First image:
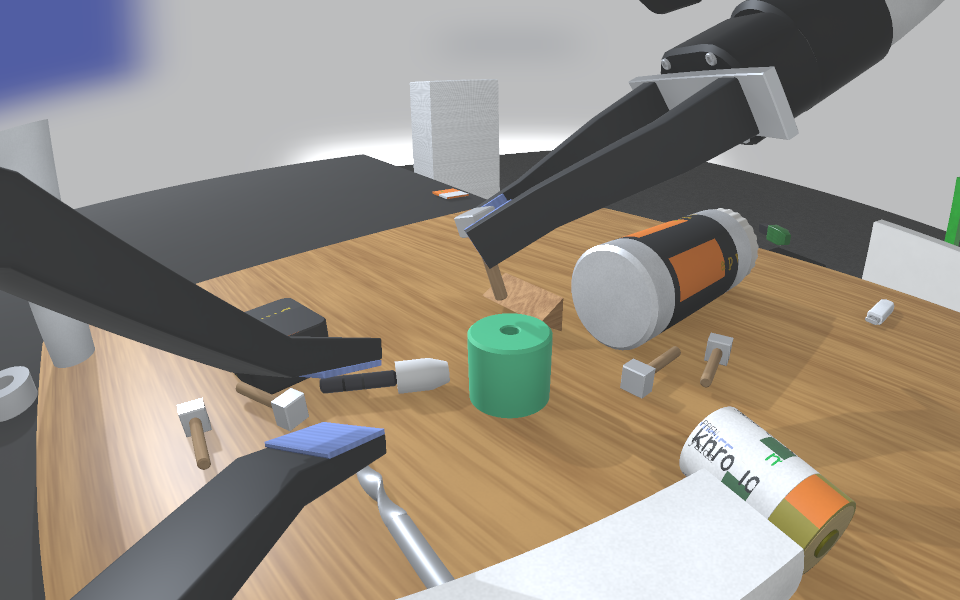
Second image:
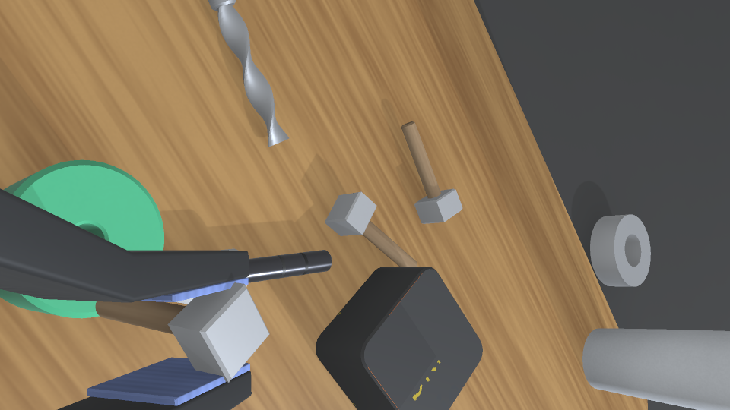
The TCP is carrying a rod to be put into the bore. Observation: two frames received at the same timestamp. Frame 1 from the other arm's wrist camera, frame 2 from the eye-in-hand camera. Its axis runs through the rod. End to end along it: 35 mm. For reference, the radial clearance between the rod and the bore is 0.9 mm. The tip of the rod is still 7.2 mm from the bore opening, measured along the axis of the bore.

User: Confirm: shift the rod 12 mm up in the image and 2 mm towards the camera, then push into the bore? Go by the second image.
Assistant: No. Tilt the rod's rear end 6 degrees up in the image and 16 degrees towards the camera, pivoting on its leading end. Then make that move, and slide it straight in.
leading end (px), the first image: (501, 298)
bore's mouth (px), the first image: (510, 329)
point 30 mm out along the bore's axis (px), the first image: (510, 250)
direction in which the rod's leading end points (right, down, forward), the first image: [0.31, 0.90, 0.32]
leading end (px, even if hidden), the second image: (105, 304)
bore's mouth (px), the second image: (88, 240)
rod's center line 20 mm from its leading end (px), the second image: (176, 319)
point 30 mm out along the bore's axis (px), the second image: (145, 233)
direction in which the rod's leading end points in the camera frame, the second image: [-0.82, -0.04, 0.57]
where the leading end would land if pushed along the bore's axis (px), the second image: (93, 302)
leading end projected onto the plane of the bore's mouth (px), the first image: (502, 315)
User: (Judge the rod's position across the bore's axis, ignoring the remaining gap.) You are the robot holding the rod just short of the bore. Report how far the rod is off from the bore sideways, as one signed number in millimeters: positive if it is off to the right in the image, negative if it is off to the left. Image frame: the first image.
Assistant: -3 mm
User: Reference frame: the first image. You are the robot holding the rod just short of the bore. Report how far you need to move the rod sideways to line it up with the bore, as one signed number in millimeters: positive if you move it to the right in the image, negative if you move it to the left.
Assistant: +3 mm
